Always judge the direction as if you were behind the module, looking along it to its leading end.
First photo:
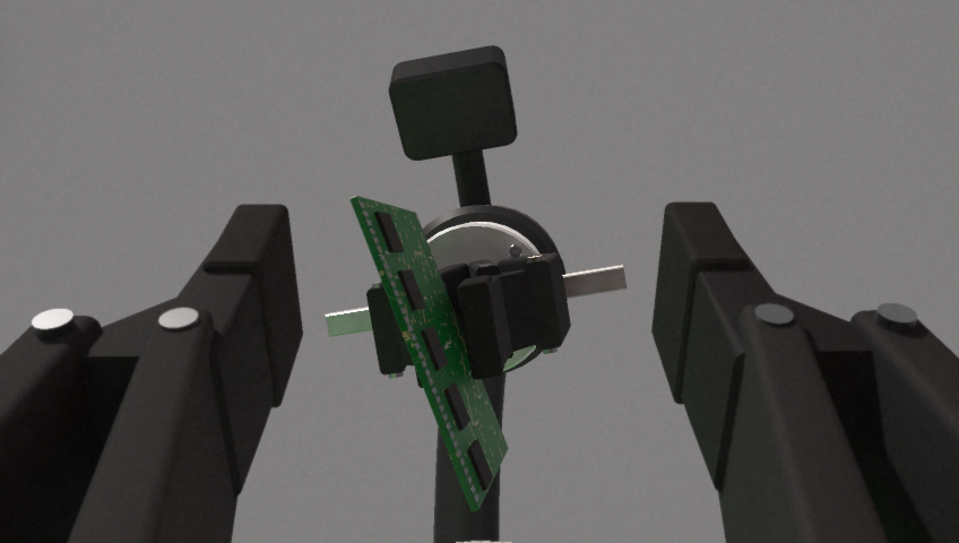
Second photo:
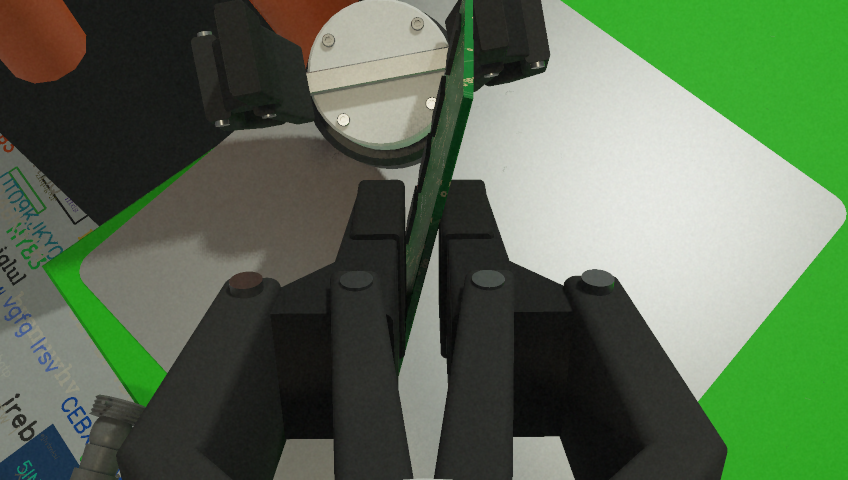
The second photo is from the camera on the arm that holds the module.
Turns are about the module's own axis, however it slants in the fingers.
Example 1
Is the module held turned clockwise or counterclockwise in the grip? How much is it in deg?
Clockwise, 12°

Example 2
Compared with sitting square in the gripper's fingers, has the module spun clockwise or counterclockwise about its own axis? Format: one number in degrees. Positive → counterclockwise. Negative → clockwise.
-12
